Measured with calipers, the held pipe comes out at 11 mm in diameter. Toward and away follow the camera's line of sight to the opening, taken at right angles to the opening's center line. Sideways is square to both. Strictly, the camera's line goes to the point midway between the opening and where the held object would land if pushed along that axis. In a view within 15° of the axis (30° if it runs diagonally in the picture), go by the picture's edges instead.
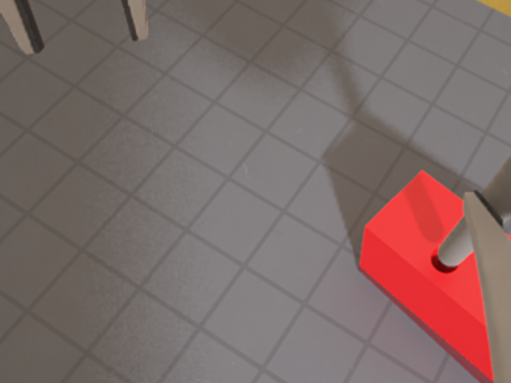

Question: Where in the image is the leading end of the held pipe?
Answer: x=450, y=253
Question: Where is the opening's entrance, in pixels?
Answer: x=445, y=259
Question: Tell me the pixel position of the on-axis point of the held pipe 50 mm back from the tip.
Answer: x=483, y=217
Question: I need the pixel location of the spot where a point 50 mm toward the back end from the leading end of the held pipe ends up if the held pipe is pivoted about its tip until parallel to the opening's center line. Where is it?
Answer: x=482, y=193
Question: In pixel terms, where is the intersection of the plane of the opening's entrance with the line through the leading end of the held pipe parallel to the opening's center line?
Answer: x=445, y=263
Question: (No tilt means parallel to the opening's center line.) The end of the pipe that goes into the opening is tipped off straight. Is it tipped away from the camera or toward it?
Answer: away
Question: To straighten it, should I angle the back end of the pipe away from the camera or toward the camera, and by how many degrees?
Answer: Away from the camera, 8.7 degrees
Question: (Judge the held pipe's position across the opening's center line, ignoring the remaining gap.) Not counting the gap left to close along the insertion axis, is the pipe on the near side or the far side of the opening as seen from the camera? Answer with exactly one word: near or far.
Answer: near
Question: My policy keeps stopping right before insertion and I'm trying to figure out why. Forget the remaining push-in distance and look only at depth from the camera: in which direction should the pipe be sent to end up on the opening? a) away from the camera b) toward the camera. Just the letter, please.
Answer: a
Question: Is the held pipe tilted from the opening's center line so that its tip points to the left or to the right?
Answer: left
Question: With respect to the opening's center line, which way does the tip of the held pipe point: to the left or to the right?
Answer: left
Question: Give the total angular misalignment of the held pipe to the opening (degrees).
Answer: 9.7 degrees
